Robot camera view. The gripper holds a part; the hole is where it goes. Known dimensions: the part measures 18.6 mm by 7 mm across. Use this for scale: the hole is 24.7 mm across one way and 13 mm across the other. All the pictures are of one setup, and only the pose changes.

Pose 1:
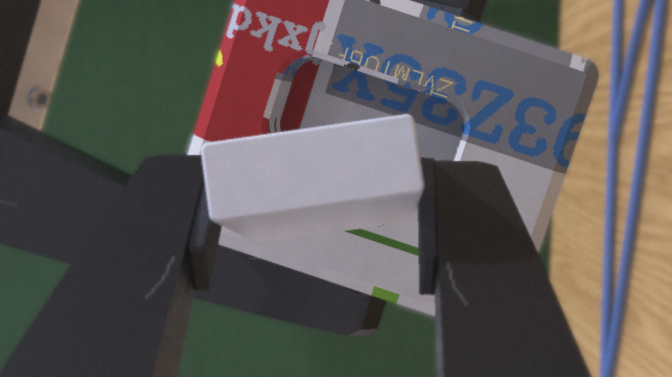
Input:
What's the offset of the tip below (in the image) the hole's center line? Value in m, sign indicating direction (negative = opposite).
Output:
0.008
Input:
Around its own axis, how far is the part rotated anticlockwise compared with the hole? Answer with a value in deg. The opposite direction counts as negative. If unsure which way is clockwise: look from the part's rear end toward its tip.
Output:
26.9
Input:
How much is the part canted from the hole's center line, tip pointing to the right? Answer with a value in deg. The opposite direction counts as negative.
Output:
-3.9
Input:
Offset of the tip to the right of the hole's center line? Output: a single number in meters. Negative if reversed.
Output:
-0.003
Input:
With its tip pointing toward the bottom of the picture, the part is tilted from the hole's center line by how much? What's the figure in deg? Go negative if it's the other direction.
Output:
10.8
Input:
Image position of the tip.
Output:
[330, 202]
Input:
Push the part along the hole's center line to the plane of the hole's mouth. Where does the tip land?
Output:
[345, 191]

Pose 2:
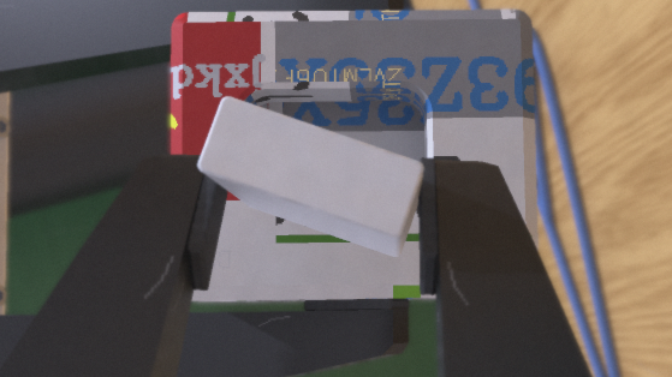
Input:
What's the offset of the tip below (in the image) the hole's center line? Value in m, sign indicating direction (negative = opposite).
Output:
0.010
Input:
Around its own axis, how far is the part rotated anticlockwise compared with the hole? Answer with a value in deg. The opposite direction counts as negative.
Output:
-20.0
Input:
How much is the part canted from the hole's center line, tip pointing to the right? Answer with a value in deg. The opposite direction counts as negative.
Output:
0.8
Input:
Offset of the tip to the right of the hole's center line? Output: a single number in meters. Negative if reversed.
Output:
0.001
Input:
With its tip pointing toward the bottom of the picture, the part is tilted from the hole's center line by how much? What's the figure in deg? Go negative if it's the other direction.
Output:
0.5
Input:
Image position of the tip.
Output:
[332, 203]
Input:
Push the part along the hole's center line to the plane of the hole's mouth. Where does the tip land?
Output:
[338, 215]

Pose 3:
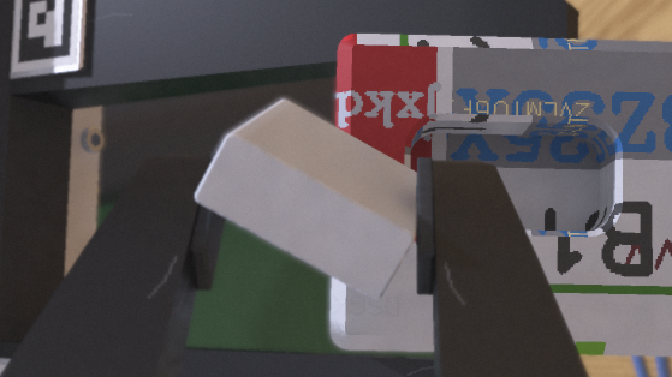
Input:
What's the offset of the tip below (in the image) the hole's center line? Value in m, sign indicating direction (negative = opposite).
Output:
-0.001
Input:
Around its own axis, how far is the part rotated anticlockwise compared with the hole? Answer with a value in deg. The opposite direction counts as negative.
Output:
-28.4
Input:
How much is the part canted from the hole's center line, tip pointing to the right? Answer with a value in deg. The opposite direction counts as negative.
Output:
3.5
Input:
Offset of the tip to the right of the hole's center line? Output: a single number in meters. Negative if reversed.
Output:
-0.021
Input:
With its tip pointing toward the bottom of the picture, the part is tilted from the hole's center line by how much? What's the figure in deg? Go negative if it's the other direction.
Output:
-16.9
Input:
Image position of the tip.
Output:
[339, 162]
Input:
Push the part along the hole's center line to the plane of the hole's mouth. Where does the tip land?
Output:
[340, 167]

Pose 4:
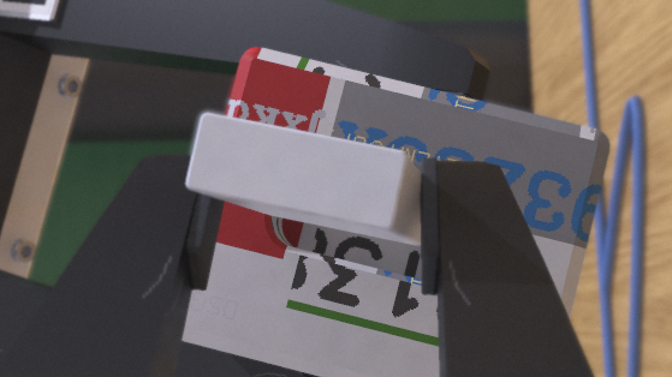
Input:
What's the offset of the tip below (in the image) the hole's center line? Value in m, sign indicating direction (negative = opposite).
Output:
-0.001
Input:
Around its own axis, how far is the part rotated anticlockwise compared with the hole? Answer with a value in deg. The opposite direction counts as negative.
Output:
2.2
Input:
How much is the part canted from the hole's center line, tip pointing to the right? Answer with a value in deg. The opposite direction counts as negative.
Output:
4.1
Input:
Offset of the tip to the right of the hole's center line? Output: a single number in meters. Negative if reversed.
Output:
-0.002
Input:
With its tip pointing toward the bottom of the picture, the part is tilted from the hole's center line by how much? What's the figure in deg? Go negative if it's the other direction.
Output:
-0.5
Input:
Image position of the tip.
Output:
[349, 200]
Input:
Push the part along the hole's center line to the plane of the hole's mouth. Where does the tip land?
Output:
[355, 208]

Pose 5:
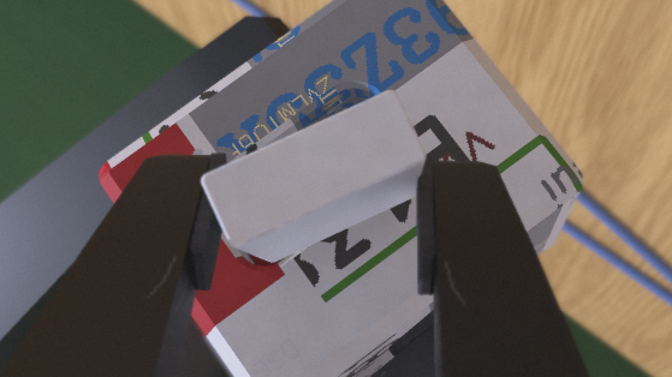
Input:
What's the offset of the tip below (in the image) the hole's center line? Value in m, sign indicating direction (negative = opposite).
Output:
0.005
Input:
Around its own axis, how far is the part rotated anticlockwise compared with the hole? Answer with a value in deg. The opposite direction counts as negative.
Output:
-11.4
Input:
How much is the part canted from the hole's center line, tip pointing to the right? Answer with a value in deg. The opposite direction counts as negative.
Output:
-4.3
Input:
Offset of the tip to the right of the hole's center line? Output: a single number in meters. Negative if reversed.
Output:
0.003
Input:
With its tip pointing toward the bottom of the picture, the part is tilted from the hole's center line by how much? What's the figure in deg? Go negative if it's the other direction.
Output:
-6.1
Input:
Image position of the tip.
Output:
[331, 202]
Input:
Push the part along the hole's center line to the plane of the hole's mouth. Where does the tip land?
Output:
[337, 212]
